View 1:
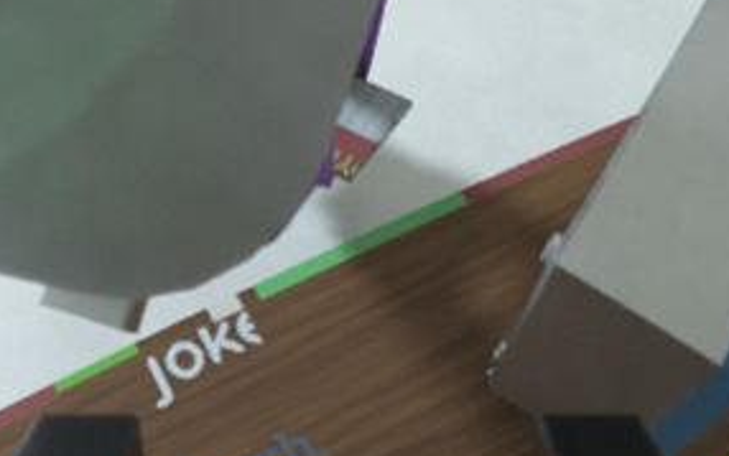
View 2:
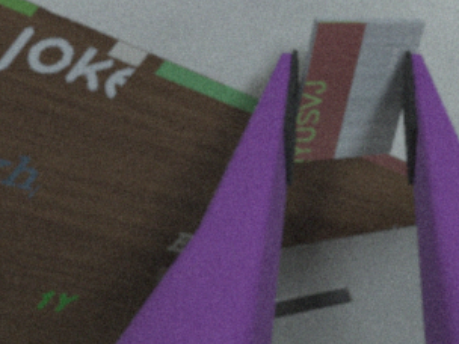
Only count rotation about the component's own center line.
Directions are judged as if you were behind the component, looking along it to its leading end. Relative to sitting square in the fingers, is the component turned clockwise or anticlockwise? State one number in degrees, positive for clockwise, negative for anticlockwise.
-24
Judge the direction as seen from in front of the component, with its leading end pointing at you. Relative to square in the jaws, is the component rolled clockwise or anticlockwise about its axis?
Clockwise
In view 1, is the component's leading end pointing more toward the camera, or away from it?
Toward
